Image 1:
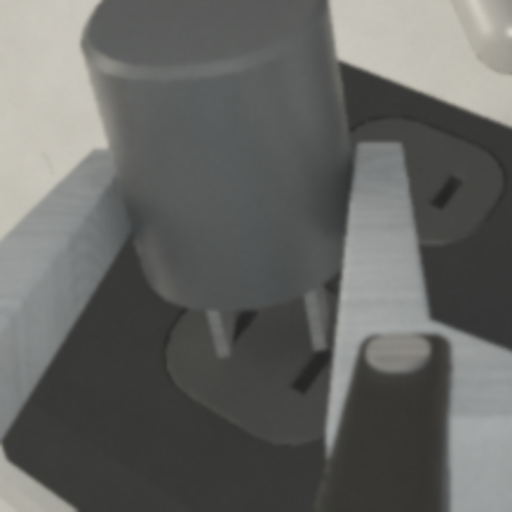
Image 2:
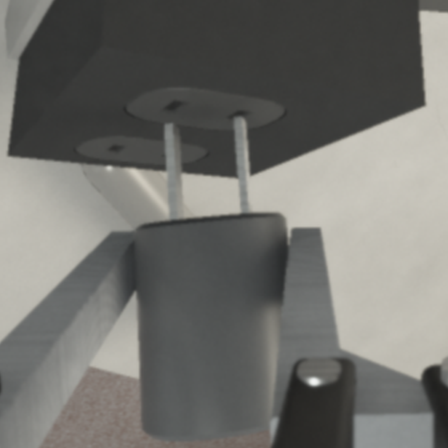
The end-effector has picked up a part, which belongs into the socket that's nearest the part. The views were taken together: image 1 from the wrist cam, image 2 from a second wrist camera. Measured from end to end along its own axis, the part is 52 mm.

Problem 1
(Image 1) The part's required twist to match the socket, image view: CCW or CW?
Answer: CW
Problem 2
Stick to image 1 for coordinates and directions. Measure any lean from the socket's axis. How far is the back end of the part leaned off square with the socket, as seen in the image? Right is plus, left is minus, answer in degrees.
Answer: -3°
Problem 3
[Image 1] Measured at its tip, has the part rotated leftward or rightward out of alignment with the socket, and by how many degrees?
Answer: Rightward, 3°
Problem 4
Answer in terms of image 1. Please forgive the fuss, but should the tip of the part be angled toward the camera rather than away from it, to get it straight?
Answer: No
